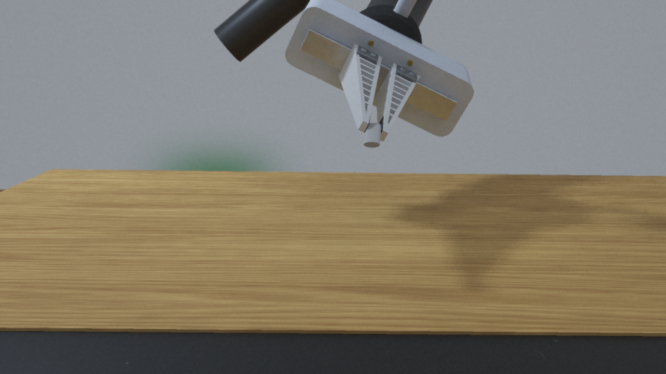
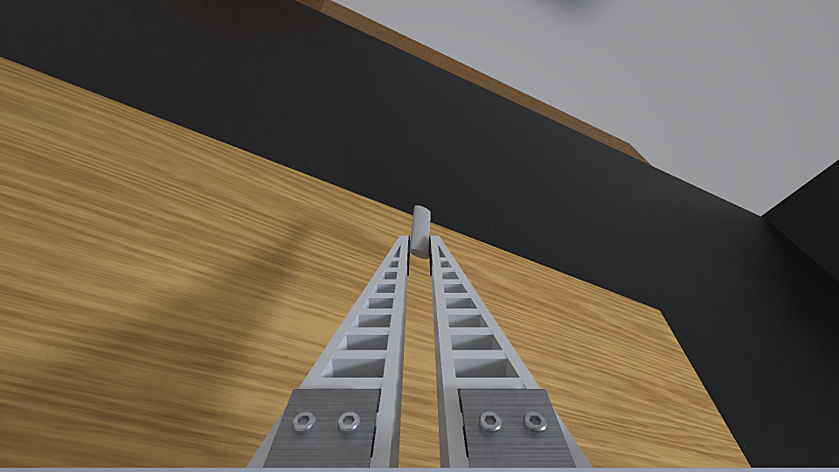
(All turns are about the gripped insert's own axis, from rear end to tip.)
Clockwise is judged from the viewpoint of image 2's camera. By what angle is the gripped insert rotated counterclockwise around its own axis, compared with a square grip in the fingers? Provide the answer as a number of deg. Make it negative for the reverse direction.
-26

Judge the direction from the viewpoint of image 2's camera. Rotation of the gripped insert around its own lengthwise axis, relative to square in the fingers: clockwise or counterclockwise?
Clockwise

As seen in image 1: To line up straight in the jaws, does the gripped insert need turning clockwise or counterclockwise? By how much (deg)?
Clockwise, 26°
